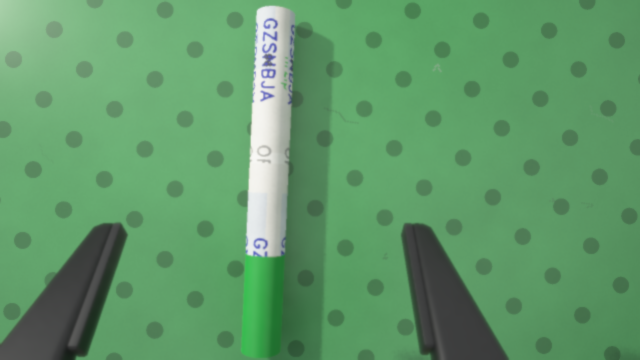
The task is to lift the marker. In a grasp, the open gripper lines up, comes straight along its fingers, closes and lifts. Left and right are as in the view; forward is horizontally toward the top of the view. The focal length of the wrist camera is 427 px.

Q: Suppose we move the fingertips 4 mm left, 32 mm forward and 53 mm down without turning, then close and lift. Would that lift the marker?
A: No

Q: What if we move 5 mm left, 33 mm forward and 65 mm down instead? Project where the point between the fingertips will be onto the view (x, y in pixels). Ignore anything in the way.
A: (270, 136)

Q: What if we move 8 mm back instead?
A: (264, 255)

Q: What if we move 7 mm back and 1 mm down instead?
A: (265, 254)

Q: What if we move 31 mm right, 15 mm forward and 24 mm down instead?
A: (366, 175)

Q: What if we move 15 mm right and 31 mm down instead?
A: (317, 219)

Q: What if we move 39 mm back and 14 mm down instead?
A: (269, 349)
